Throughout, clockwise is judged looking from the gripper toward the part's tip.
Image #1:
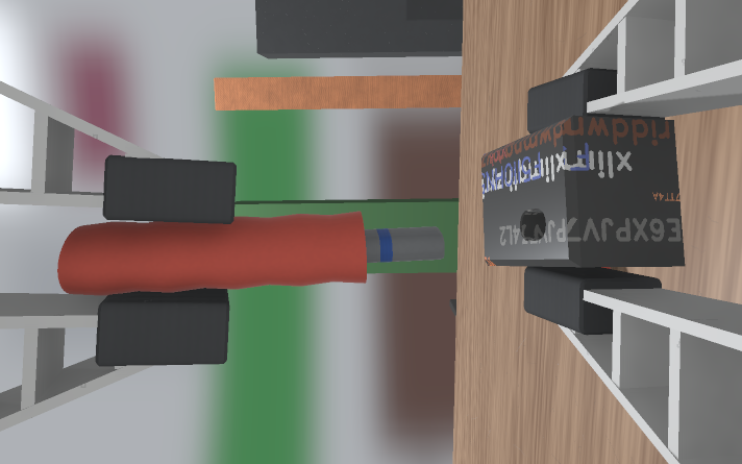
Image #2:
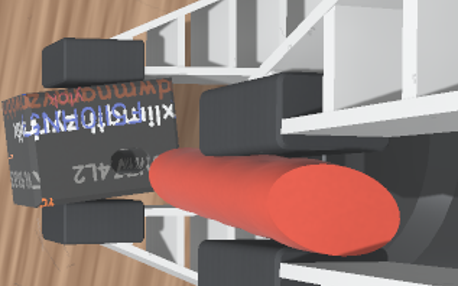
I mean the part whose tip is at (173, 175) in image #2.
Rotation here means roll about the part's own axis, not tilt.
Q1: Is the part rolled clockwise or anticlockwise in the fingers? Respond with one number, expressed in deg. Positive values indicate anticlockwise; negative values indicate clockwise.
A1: -14
